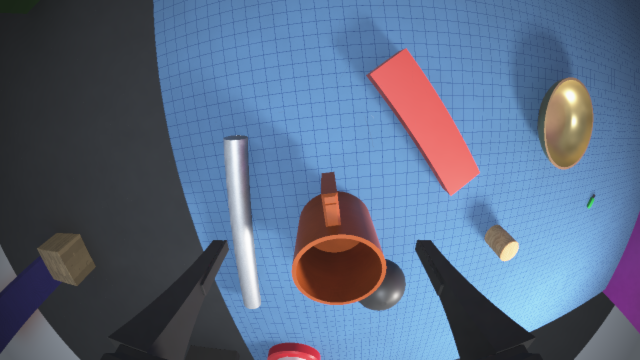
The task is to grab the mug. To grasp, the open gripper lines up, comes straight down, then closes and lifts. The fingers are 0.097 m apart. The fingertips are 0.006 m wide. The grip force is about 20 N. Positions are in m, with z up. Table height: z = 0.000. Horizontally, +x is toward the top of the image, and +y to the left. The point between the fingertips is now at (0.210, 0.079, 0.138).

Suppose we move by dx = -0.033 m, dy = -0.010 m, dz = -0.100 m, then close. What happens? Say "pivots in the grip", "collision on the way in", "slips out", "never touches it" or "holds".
holds

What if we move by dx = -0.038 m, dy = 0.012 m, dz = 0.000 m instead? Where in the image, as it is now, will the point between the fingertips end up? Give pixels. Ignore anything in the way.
(300, 299)

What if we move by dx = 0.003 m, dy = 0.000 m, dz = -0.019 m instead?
(321, 223)
